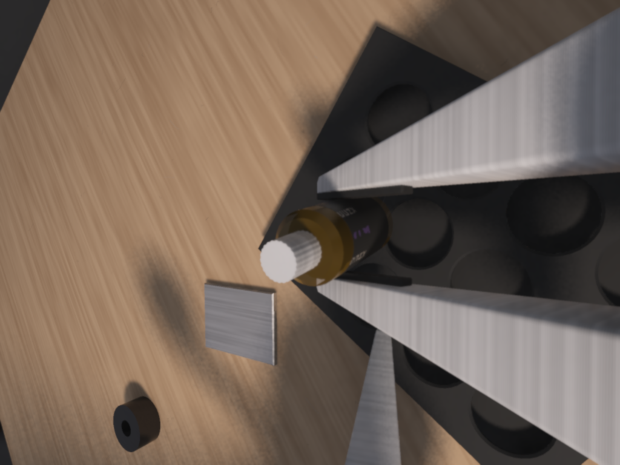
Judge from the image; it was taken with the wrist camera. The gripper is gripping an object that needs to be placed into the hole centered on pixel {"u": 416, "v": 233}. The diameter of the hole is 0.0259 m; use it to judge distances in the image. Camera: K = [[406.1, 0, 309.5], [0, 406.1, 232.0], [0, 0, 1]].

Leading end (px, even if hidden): (365, 222)
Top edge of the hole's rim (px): (412, 198)
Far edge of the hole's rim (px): (384, 236)
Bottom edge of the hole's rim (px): (420, 267)
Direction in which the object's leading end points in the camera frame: [0.51, -0.20, 0.84]
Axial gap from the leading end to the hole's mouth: 19.4 mm
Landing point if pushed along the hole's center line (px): (388, 220)
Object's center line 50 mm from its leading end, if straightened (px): (275, 228)
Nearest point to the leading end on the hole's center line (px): (396, 236)
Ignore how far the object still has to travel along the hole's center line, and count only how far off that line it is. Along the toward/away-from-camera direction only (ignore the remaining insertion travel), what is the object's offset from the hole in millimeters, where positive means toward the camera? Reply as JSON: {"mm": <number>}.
{"mm": -10.6}
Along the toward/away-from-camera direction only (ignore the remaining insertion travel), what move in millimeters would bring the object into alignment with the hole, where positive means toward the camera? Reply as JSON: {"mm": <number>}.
{"mm": 10.6}
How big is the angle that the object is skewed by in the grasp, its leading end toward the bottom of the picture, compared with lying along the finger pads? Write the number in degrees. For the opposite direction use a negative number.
-11
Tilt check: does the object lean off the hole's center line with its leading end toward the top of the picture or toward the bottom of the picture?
Up
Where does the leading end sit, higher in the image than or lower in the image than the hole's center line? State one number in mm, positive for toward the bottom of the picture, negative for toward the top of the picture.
-5.9
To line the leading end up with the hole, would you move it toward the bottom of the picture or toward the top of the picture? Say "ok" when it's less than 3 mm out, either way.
Down
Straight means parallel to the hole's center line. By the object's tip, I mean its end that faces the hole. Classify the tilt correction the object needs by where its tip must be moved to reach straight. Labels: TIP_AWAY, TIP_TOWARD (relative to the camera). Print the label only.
TIP_TOWARD
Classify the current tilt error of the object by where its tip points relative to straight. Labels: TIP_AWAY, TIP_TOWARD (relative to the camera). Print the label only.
TIP_AWAY
